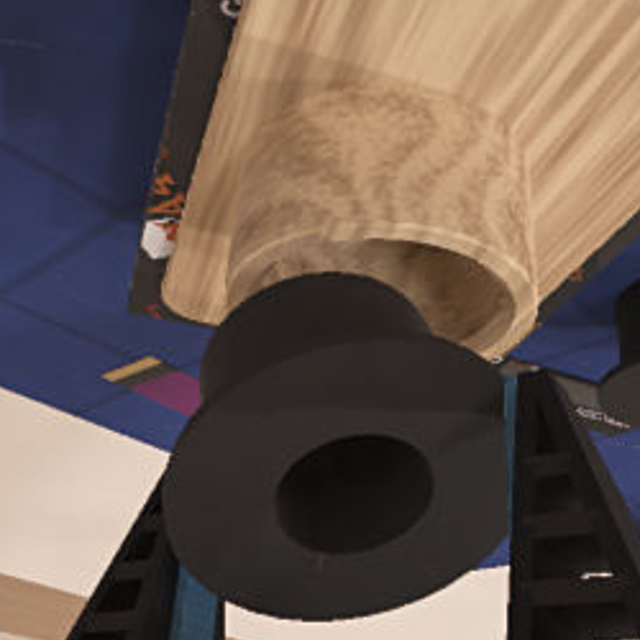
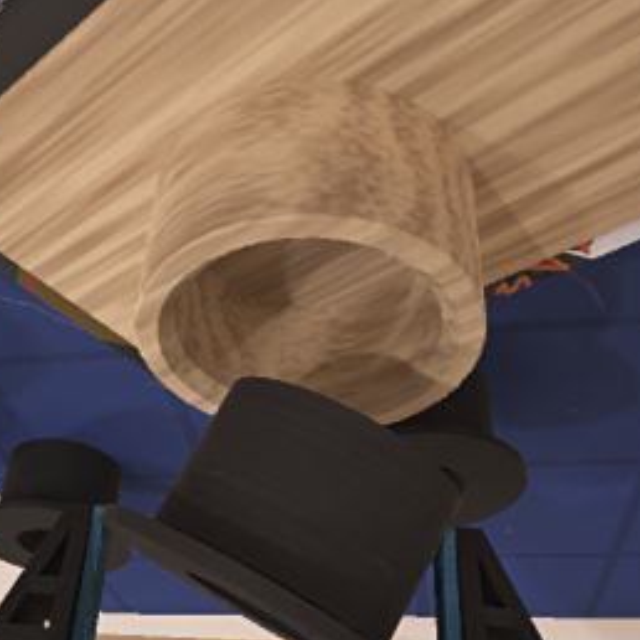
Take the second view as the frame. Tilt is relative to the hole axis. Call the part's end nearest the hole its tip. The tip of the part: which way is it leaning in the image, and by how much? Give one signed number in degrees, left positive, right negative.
-27°
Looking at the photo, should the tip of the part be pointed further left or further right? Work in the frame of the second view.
It should be pointed further left.
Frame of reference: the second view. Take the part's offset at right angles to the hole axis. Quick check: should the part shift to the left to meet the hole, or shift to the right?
It should shift to the left.
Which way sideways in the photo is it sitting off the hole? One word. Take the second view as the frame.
right
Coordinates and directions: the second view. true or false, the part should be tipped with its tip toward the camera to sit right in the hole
false
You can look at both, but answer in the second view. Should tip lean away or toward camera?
away
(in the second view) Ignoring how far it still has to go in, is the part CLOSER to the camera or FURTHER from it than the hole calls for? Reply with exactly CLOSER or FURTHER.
FURTHER
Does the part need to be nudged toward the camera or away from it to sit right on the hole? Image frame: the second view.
Toward it
